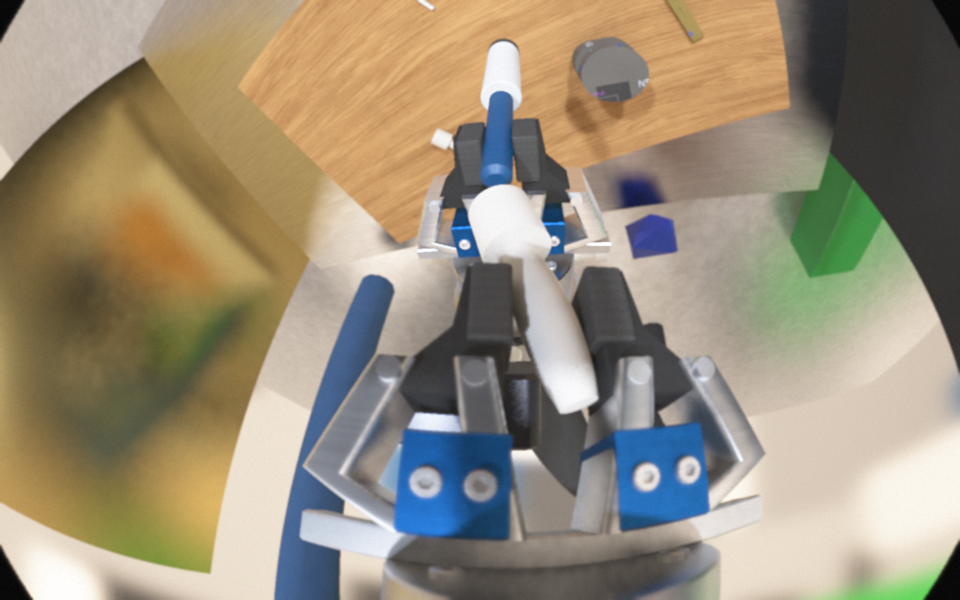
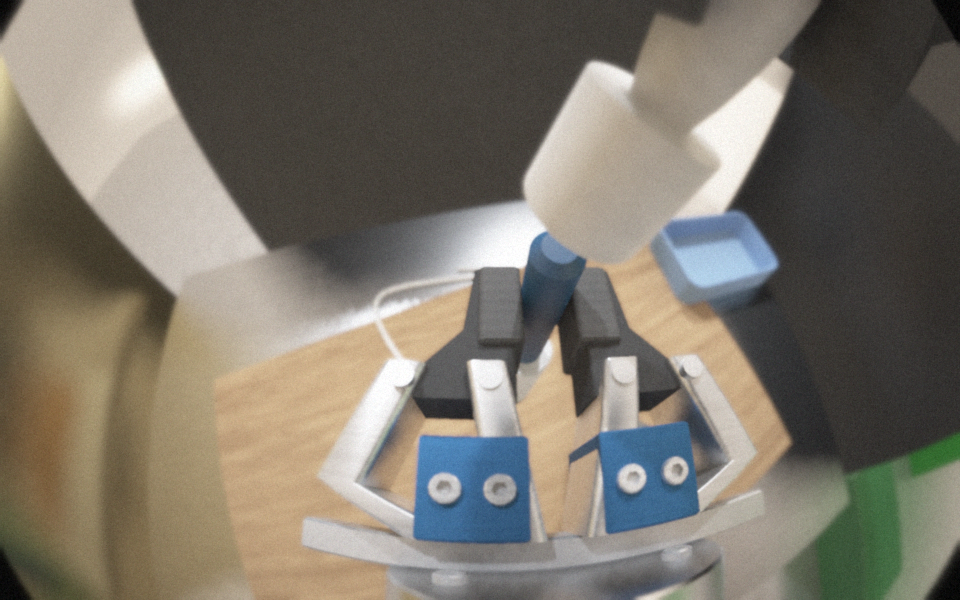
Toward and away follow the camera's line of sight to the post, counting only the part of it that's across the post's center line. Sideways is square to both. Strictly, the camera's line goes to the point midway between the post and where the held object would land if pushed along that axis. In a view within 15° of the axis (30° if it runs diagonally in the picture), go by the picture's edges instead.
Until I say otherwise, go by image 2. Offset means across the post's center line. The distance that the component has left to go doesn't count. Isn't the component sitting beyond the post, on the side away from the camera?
No
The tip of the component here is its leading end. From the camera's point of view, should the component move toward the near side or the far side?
Toward the far side.
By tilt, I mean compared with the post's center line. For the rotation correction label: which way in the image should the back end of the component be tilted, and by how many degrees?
Left, 15°
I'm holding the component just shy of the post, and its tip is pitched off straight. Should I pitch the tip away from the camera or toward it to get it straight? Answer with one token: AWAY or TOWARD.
AWAY
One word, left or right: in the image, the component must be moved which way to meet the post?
left
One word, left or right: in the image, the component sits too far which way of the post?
right
